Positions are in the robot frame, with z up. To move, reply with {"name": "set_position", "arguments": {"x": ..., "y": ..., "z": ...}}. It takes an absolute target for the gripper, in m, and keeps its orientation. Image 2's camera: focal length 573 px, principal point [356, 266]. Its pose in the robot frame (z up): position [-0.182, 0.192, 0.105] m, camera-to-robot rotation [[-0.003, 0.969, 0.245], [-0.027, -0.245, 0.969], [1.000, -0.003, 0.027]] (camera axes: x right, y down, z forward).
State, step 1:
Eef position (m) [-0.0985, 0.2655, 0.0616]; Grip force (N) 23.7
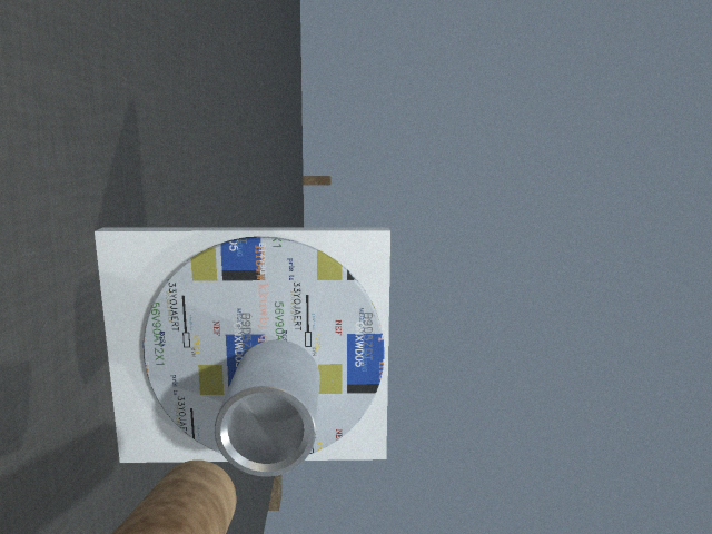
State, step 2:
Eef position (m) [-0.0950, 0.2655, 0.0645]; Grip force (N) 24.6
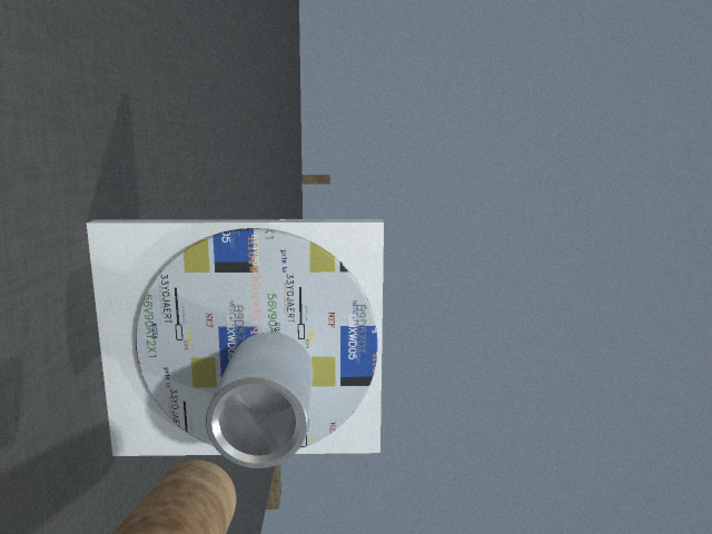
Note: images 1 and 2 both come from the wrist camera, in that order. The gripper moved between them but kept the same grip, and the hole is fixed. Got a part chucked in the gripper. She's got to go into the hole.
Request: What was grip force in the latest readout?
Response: 24.6 N

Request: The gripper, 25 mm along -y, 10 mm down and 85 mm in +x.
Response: {"name": "set_position", "arguments": {"x": -0.0100, "y": 0.2405, "z": 0.0545}}

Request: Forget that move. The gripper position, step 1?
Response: [-0.0985, 0.2655, 0.0616]
